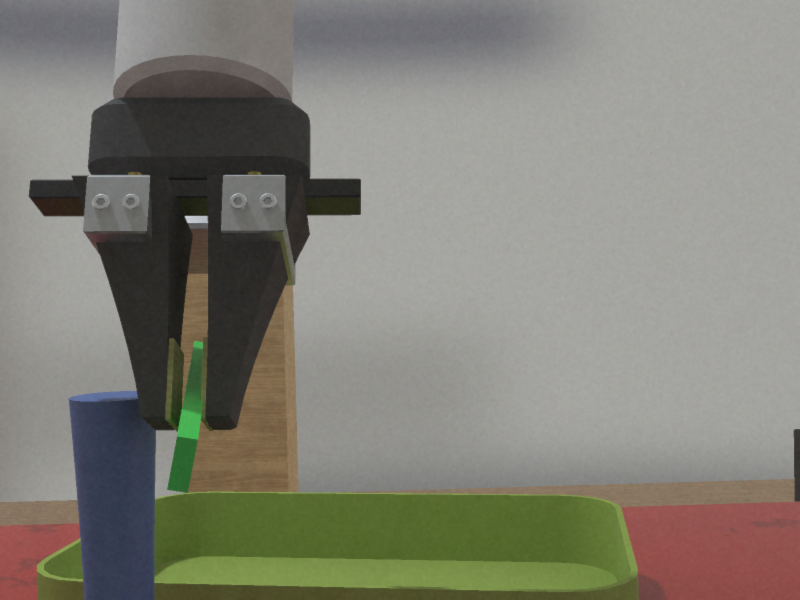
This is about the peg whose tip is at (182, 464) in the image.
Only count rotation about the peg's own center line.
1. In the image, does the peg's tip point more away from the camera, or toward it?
Toward
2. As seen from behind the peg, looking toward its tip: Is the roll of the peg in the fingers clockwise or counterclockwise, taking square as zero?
Counterclockwise
